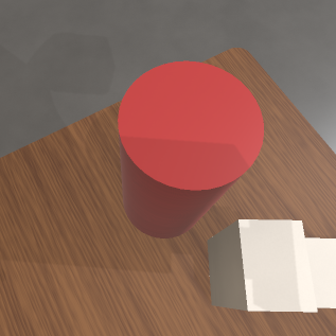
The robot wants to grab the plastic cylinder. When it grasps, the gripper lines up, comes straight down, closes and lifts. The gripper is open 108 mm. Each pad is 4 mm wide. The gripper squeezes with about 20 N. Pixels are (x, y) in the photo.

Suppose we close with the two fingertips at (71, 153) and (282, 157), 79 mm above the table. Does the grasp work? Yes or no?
Yes
